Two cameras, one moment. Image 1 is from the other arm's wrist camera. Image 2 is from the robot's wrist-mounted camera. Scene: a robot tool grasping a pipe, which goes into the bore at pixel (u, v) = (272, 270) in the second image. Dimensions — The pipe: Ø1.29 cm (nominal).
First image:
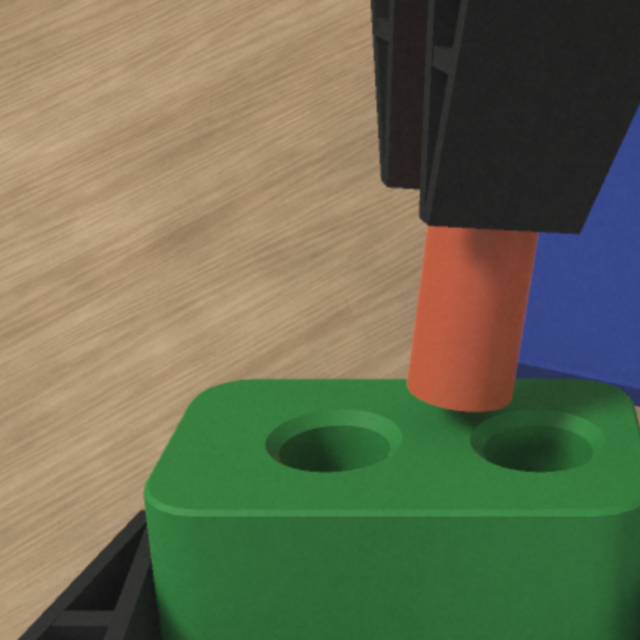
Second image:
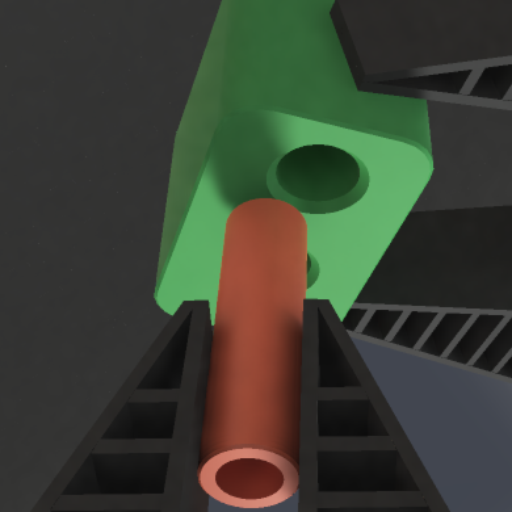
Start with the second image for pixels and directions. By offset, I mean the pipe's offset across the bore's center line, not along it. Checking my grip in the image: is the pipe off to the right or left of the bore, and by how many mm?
Left, 1 mm

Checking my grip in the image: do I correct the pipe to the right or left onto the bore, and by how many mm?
Right, 1 mm

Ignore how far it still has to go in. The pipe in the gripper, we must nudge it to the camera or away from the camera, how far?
Away from the camera, 16 mm.

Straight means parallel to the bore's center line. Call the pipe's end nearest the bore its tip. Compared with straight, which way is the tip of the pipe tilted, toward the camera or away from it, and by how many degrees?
Away from the camera, 8.8°

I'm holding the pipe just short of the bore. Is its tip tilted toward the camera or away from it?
Away from the camera.
